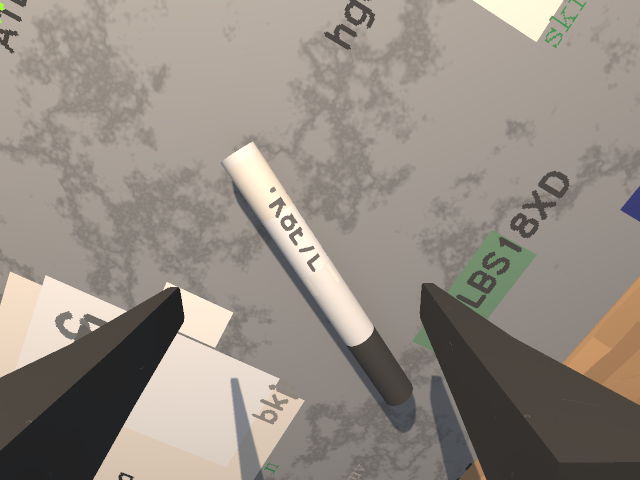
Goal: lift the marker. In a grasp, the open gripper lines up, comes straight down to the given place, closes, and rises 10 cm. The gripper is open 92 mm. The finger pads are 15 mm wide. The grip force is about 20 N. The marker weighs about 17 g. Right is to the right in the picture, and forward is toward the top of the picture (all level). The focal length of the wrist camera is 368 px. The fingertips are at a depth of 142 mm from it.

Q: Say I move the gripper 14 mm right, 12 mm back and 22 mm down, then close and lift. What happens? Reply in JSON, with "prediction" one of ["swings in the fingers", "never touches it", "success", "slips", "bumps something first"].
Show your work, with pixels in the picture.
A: Open fingertips: (233, 304) and (437, 300)
Their height above the table: 12 mm
Way in: clear.
The fingers overlap it by 4 mm from their tips.
They meet a corner or a slope.
That's too steep for friction to hold.
Answer: {"prediction": "slips"}

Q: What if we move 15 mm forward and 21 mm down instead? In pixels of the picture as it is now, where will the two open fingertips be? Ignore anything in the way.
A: (195, 247) and (411, 243)
